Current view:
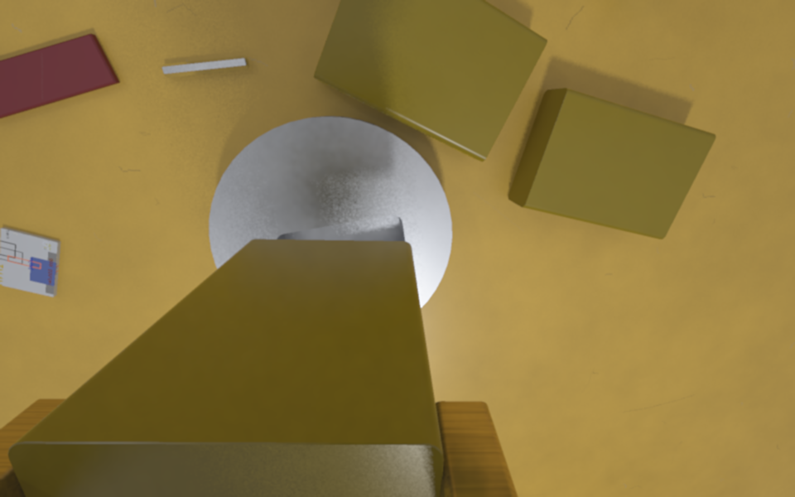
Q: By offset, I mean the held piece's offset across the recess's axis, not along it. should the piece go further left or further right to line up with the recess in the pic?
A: further right

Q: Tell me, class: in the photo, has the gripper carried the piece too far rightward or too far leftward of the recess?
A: It has carried it too far leftward.

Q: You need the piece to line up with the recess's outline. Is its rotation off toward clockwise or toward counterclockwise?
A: It's off toward clockwise.

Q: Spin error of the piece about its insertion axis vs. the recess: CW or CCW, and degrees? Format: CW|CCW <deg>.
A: CW 10

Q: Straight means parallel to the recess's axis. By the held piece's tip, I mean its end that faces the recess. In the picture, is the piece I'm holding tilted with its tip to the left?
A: No

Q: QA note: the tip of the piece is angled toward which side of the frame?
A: Right

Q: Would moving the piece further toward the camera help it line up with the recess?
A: No

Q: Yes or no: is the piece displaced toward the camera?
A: Yes
